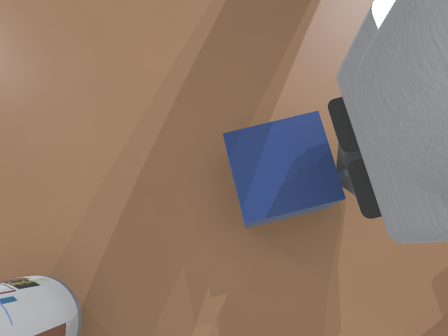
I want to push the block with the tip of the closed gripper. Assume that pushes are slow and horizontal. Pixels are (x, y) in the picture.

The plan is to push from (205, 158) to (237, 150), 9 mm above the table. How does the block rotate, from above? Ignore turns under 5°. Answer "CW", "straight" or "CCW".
CW
